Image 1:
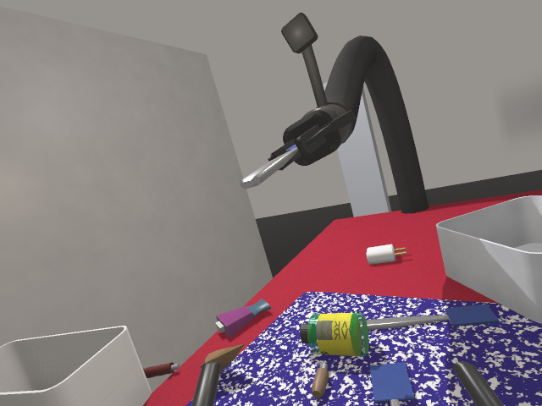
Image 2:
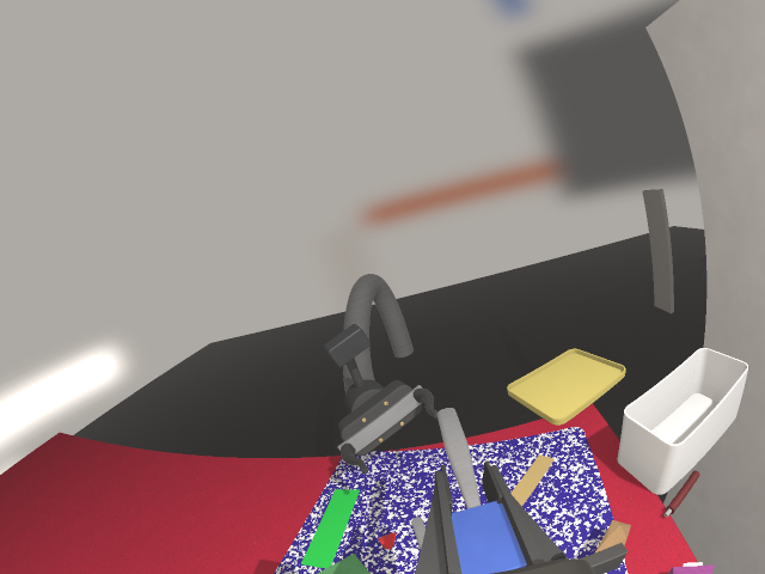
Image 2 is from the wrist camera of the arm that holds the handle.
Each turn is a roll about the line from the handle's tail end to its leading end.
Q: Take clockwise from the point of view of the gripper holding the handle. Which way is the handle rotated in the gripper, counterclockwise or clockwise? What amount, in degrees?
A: Counterclockwise, 13 degrees
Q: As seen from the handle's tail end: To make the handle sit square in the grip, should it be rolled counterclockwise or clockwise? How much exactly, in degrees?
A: Clockwise, 13 degrees
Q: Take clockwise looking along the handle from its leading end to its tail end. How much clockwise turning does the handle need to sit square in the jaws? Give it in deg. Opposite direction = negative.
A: -13
